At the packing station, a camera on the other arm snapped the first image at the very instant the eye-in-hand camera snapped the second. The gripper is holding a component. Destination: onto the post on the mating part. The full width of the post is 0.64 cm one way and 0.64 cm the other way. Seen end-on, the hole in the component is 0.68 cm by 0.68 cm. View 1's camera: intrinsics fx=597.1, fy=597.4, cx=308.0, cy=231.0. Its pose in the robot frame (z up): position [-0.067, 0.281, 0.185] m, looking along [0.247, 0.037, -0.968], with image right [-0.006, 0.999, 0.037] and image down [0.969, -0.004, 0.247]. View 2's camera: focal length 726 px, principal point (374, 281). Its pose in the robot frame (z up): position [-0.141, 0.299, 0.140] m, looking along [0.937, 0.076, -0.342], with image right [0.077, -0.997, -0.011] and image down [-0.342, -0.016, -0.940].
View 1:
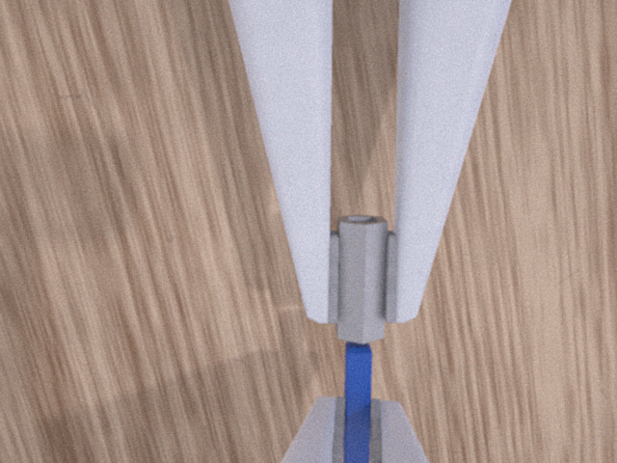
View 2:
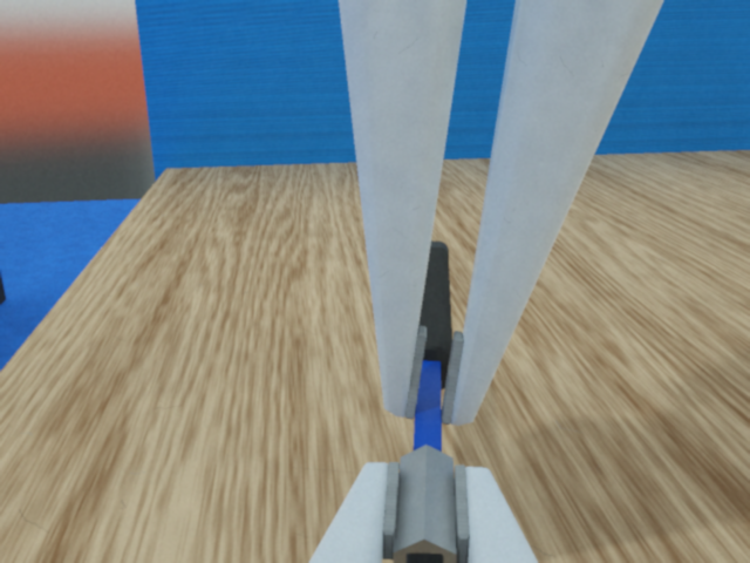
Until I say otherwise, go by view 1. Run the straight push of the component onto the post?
No. Turn the component 3 degrees clockwise, as seen from its tail end. Then slide it straight on.
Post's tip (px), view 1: (358, 344)
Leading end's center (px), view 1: (358, 334)
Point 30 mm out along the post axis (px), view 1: (361, 227)
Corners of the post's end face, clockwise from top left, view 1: (347, 340), (367, 340), (370, 348), (349, 348)
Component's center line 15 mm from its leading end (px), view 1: (360, 276)
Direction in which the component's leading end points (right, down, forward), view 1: [-0.01, 0.98, 0.22]
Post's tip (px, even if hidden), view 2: (427, 461)
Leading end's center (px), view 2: (427, 469)
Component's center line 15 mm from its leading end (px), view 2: (426, 515)
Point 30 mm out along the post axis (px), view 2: (425, 560)
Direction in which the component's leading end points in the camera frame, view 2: [0.08, -0.37, 0.93]
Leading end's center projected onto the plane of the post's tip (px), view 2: (427, 461)
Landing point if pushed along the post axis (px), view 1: (358, 344)
